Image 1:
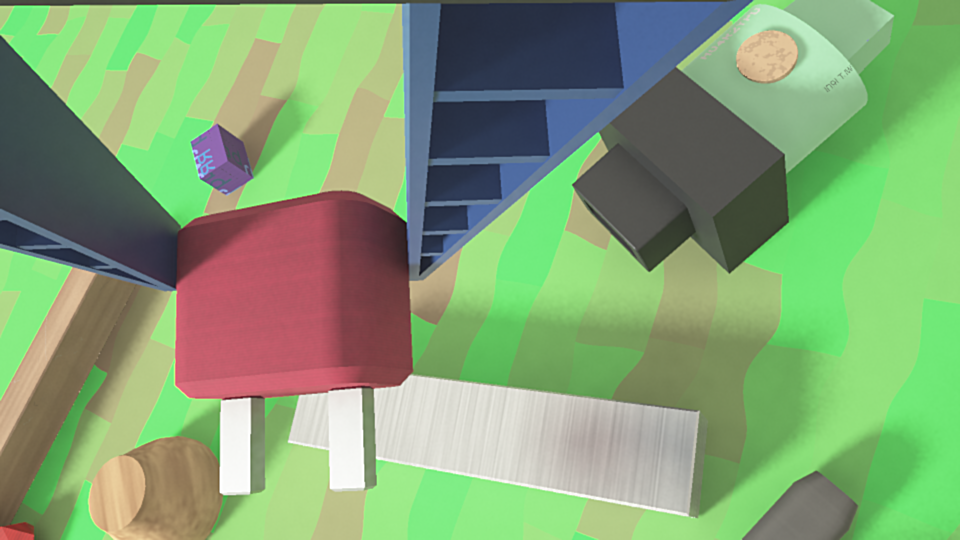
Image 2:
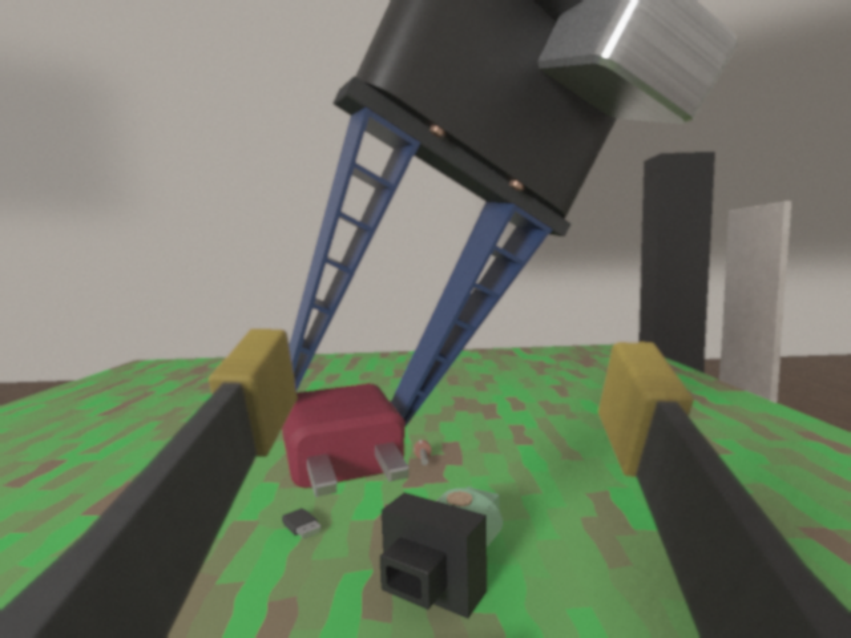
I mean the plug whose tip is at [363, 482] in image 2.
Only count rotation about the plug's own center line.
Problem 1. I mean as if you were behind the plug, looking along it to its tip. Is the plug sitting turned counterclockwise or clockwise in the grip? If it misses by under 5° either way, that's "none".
clockwise

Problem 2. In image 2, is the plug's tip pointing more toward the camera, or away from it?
toward

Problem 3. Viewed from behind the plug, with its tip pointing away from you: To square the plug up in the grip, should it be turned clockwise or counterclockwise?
counterclockwise
